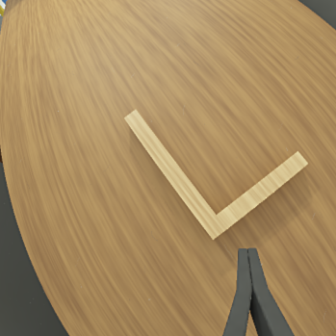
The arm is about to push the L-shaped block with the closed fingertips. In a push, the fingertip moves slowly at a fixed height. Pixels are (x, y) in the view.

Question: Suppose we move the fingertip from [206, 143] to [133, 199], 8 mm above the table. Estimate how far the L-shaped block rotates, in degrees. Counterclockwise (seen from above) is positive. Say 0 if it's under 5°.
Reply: 23
